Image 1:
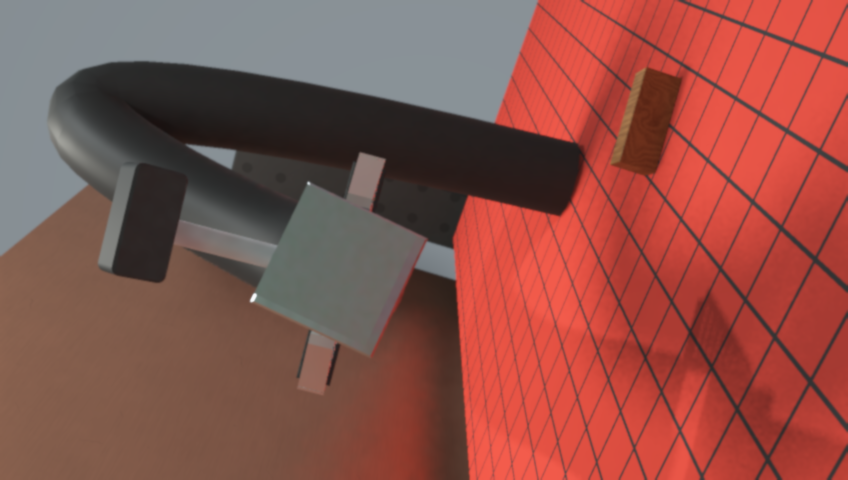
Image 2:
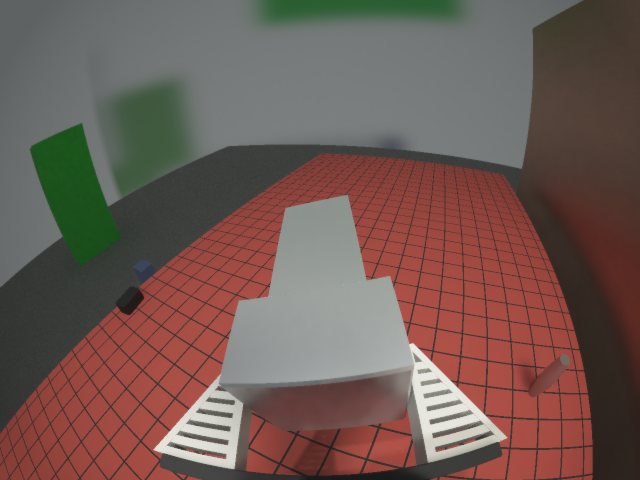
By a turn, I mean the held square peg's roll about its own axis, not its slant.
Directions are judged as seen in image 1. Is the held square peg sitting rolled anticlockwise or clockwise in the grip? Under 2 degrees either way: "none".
Clockwise

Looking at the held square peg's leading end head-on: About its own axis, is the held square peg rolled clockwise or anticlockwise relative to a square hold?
Clockwise
